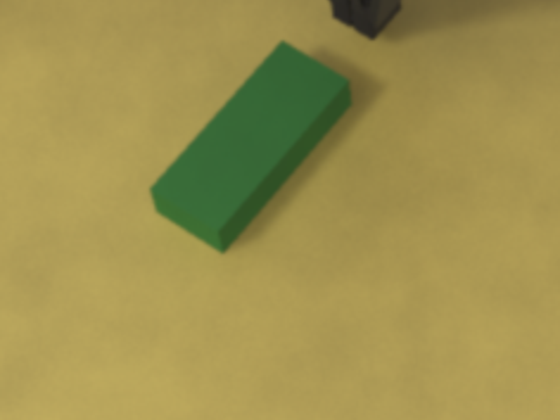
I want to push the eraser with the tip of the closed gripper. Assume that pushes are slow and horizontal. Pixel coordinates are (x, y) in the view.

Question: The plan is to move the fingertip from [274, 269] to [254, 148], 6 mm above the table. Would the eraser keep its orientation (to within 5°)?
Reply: No.
